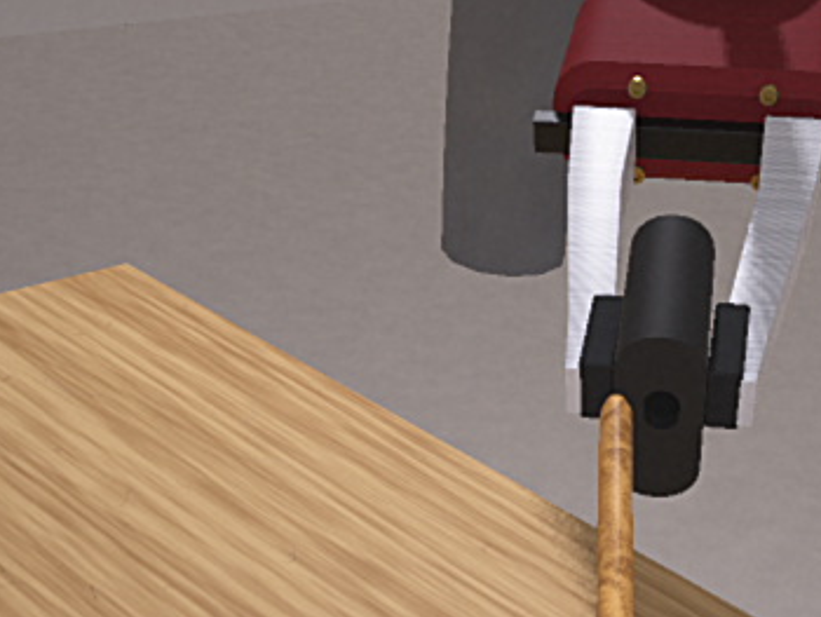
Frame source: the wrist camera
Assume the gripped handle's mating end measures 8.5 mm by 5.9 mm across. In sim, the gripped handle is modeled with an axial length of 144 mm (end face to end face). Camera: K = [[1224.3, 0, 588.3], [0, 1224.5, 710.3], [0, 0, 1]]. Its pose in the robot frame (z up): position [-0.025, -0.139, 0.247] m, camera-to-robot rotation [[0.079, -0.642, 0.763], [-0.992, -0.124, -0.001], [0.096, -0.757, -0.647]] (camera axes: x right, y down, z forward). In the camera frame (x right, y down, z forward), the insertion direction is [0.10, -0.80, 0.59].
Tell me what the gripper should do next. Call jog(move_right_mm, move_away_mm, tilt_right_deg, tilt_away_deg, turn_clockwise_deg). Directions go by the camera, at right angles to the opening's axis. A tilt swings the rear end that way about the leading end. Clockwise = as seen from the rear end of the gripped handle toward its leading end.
jog(9.3, 8.4, -5, 2, -10)
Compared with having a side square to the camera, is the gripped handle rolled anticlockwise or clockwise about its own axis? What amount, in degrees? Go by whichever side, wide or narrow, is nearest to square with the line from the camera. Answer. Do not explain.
Clockwise, 10°
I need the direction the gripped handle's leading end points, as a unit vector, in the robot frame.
[0.98, 0.08, 0.20]
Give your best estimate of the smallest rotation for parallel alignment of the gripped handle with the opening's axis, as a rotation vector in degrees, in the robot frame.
[1, -2, -5]
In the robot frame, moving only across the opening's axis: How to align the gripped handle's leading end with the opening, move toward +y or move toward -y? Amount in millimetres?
-y, 9.5 mm
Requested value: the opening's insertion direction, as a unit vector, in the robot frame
[0.97, 0.00, 0.24]
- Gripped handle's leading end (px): (615, 405)
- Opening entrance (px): (661, 410)
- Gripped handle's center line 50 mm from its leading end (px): (614, 589)
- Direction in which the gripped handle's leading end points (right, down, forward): [0.01, -0.79, 0.62]
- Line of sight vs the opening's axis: 40°
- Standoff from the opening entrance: 10.0 mm
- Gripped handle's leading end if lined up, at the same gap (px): (658, 443)
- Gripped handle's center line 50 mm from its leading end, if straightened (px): (589, 595)
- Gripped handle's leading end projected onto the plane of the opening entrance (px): (619, 372)
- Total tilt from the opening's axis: 5°
